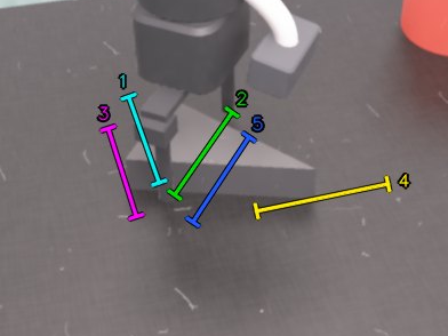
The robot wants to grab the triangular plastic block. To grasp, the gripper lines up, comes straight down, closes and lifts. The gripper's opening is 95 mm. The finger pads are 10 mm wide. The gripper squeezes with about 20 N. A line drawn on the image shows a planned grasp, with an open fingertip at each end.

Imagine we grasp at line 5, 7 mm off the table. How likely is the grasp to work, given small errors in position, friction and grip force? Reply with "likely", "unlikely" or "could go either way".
likely
